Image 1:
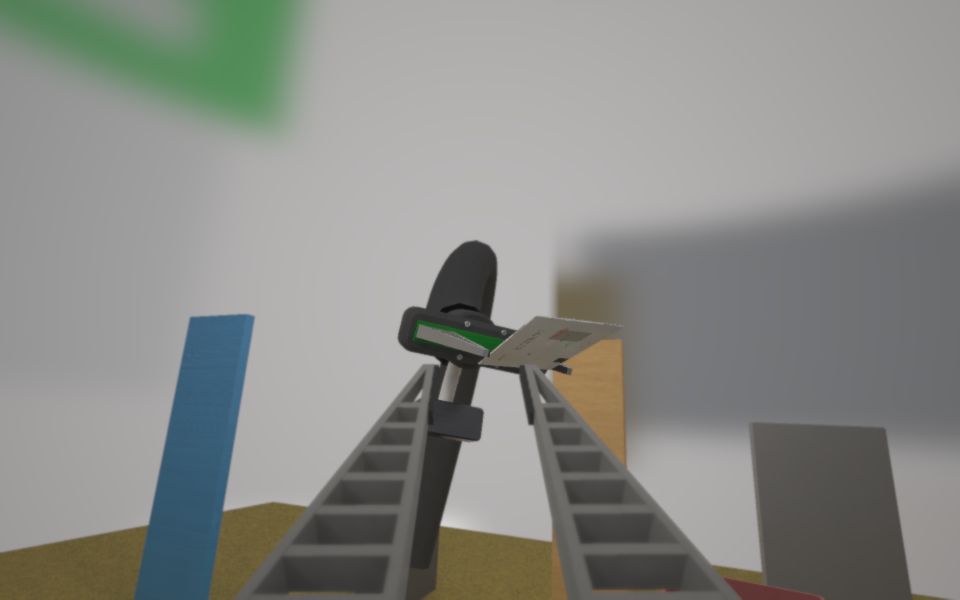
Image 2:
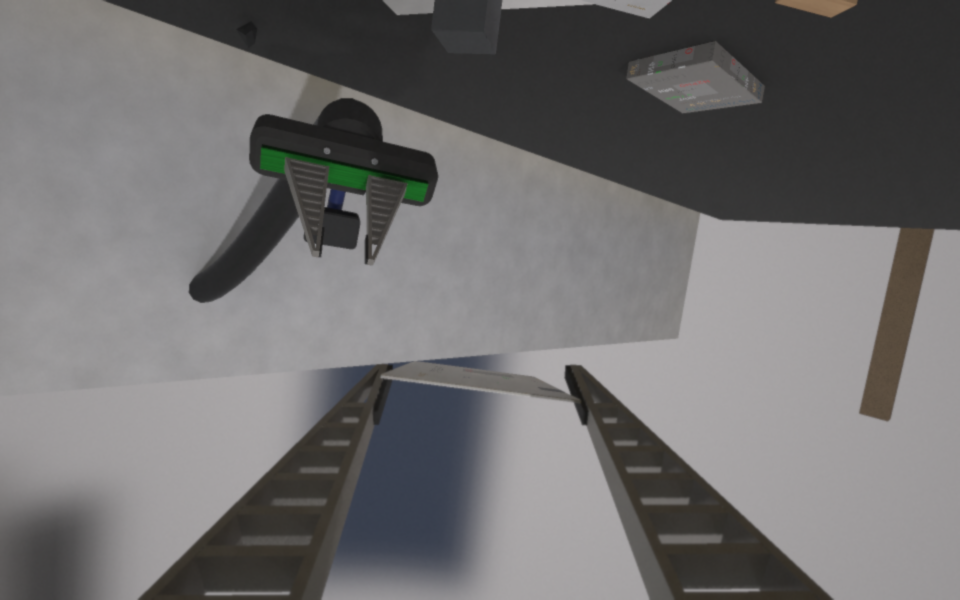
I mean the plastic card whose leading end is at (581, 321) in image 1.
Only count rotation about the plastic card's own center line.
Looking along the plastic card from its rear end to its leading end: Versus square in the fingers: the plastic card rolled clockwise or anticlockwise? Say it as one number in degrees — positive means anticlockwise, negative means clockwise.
-7.1

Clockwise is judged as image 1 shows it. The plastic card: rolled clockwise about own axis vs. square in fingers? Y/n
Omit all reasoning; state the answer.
No

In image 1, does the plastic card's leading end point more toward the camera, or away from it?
Toward

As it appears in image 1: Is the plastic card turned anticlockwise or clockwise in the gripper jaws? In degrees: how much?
Anticlockwise, 7.1 deg
